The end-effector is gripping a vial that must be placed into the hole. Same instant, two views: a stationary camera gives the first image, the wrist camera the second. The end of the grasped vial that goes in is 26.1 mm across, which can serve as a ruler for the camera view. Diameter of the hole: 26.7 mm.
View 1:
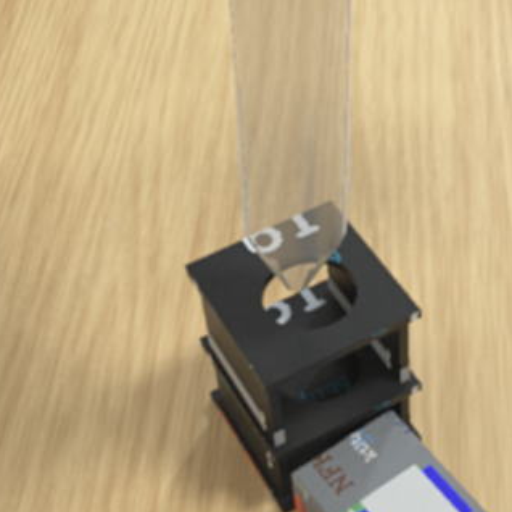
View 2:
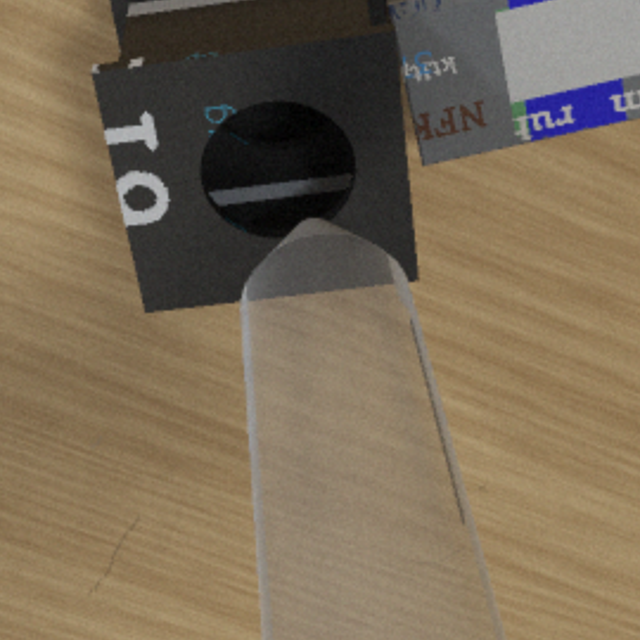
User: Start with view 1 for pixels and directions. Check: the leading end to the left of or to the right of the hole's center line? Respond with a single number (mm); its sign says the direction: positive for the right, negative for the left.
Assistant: -3

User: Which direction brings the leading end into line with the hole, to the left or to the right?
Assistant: Right

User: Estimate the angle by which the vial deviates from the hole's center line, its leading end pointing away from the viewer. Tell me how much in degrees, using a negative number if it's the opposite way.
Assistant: 2

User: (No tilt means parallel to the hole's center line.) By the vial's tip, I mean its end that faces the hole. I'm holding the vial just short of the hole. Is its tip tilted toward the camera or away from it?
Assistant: Away from the camera.

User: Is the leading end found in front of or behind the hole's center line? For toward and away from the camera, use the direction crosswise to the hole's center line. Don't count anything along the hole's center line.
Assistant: In front

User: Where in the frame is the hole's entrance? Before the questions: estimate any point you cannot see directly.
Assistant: (309, 292)

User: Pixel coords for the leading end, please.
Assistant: (296, 282)

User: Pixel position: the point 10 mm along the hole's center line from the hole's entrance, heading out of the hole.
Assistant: (307, 268)

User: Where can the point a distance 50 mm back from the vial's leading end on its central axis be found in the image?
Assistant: (293, 148)

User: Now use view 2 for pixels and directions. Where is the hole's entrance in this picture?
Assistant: (278, 171)

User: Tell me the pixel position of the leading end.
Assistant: (313, 235)

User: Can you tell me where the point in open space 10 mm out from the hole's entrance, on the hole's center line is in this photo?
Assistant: (278, 200)

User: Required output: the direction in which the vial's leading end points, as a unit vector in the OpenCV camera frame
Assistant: [-0.01, -0.51, 0.86]

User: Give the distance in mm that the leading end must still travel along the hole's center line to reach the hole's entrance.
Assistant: 13 mm

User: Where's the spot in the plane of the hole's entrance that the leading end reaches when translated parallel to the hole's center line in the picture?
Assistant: (311, 197)

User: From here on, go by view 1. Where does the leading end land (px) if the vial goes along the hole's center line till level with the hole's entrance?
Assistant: (299, 312)

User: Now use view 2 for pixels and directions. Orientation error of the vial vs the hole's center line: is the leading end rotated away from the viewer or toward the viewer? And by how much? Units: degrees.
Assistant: Away, 3°
